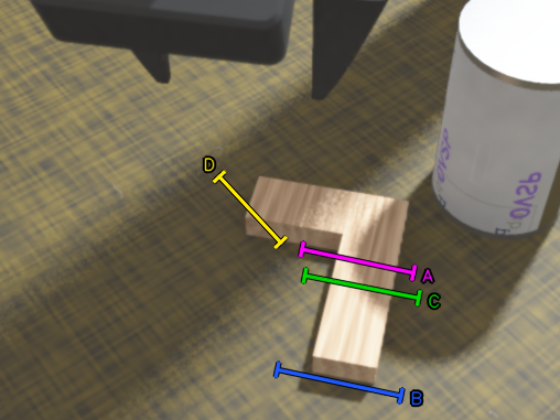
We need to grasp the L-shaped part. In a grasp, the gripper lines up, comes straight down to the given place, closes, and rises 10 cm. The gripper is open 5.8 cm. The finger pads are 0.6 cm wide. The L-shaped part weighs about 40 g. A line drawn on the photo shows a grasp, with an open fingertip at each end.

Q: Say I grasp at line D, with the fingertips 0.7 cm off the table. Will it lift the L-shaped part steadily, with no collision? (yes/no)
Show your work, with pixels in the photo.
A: Open fingertips: (219, 176) and (280, 242)
Way in: clear.
The fingers overlap it by 0.7 cm from their tips.
They only catch its edge, so the first finger pushes it aside.
Answer: no
